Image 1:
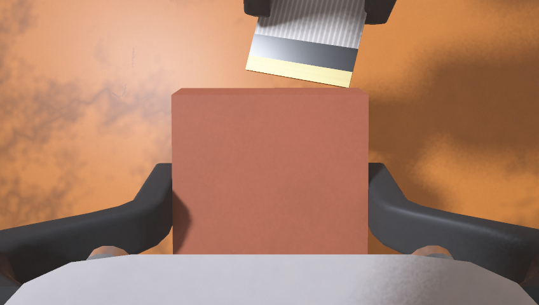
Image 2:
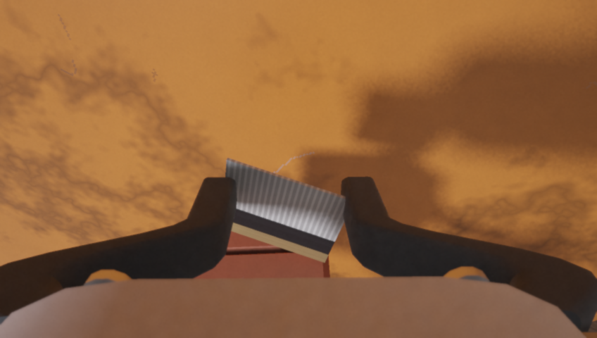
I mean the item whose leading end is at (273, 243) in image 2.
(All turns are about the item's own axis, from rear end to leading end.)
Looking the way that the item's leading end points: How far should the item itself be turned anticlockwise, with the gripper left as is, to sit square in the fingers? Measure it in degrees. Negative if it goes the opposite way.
16
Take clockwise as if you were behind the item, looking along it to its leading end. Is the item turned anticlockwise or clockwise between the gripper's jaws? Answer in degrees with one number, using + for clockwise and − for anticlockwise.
16
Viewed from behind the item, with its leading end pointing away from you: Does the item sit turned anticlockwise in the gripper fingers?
No
